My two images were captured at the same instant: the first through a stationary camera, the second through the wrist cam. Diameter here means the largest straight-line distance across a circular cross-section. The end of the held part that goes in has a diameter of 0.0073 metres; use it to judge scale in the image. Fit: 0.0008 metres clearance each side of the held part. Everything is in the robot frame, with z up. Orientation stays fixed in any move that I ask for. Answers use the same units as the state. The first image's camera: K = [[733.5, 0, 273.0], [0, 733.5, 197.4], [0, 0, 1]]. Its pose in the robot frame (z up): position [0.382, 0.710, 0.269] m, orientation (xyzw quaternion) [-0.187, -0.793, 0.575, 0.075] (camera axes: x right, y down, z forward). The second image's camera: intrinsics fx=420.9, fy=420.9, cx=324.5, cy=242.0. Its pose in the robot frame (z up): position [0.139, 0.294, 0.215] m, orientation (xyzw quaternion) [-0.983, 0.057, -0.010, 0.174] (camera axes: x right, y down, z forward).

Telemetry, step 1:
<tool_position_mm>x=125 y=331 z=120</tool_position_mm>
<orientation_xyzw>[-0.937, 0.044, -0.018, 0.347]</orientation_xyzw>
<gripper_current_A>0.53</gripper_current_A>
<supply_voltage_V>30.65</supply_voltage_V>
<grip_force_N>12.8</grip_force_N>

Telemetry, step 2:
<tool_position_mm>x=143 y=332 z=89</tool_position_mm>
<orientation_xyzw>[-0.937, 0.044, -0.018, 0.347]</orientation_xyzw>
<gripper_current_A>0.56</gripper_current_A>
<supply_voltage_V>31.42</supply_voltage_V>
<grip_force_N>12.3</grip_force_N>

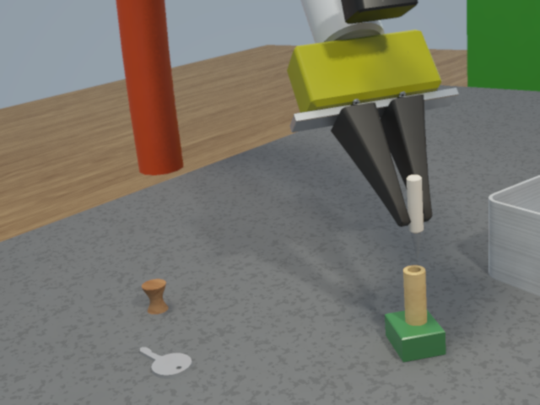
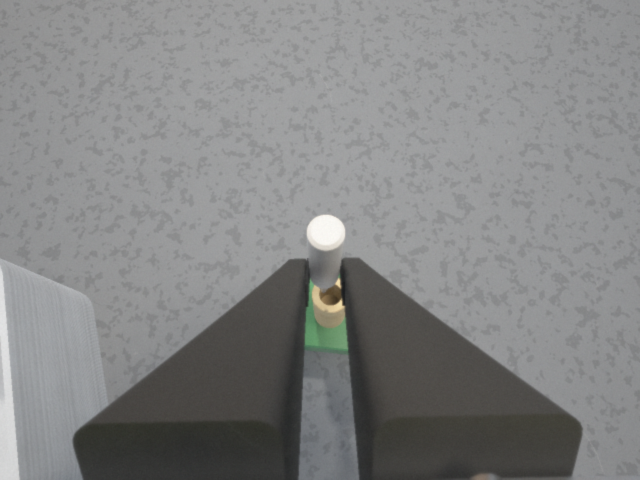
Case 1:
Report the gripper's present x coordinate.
143
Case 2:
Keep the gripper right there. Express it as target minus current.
x=0 y=0 z=0
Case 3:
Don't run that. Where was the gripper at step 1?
x=125 y=331 z=120
